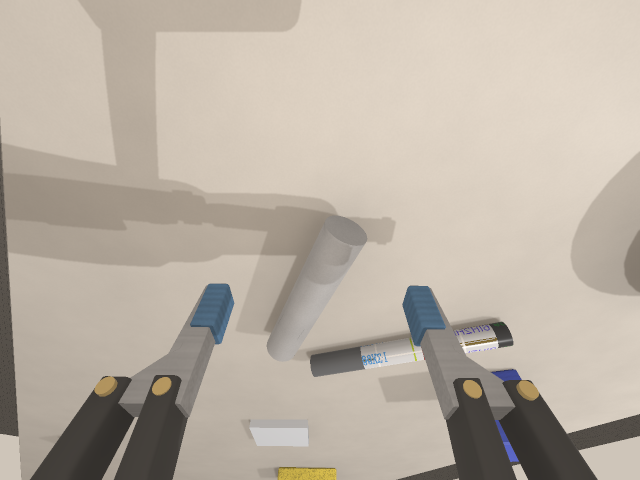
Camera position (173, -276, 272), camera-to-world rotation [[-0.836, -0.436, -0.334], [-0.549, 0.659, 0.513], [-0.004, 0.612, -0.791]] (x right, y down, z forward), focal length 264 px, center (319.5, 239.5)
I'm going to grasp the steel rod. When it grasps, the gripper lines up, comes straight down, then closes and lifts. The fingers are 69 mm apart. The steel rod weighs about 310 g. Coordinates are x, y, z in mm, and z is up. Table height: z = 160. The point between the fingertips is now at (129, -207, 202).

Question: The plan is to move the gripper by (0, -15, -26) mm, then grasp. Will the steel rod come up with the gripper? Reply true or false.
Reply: false

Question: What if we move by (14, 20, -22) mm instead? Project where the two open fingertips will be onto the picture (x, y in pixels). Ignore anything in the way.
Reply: (202, 271) and (343, 273)

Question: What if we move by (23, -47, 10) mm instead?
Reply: (204, 187) and (479, 191)

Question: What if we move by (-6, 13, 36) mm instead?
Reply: (204, 410) and (416, 412)

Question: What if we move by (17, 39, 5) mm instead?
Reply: (158, 336) and (315, 337)
